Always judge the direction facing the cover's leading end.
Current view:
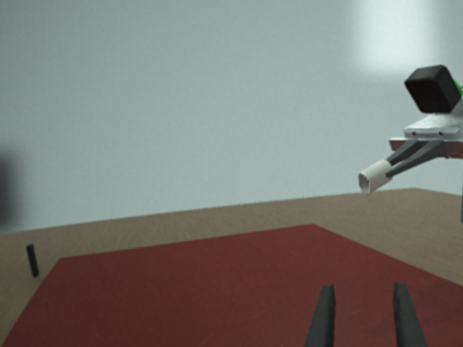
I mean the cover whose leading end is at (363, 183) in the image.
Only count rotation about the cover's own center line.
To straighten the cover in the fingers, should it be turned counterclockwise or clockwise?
counterclockwise
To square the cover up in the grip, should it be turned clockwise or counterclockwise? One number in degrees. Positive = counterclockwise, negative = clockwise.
15
